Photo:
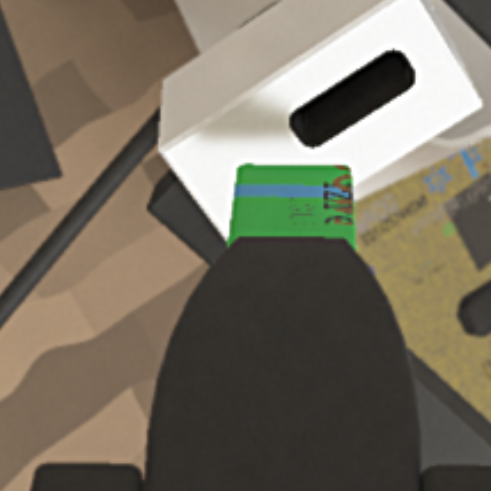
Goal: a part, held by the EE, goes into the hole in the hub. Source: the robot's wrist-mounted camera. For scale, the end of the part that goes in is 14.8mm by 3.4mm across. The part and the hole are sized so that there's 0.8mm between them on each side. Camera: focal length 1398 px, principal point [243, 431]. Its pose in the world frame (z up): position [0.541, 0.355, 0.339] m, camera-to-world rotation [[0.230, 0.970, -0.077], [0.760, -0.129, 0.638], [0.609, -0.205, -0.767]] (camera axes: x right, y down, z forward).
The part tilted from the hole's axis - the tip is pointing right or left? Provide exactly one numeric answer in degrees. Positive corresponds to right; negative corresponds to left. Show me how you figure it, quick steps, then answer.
Tip at [294, 175]
50 mm back along its center line: [286, 379]
If it were straight, that would be at [322, 378]
The difference has a component of 34.9 px left
At about 10.22 px/mm, that's 34.9 / 10.22 = 3.4 mm
Its back end leans asin(3.4 / 50) = 4° that way, so its tip points right
=> 4
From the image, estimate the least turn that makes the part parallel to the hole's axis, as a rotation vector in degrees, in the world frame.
[-3, -1, 2]
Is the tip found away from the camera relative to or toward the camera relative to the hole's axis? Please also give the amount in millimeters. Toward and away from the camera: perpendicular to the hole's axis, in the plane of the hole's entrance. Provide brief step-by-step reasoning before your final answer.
Tip at [294, 175], hole at [352, 99]
Gap along the axis ≈ 9.0 mm
Pushed straight in, it lands at [290, 149]
Its miss has a component of 35.5 px away from the camera
Scale that way ≈ 7.21 px/mm
Offset = 35.5 / 7.21 = 4.9 mm
=> Away, 4.9 mm
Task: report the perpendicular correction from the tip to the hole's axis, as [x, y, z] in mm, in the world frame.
[-3.5, 4.5, 8.7]
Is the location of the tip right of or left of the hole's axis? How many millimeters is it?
Left, 9.2 mm
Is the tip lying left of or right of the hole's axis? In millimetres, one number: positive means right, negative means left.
-9.2
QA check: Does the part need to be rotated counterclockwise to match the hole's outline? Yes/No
Yes
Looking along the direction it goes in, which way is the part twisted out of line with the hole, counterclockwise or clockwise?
It's twisted 33° clockwise out of line.
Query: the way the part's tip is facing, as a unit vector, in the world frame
[-0.59, 0.64, -0.50]
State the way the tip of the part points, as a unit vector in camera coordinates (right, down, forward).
[0.05, -0.55, 0.83]
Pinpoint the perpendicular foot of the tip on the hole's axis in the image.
[358, 124]
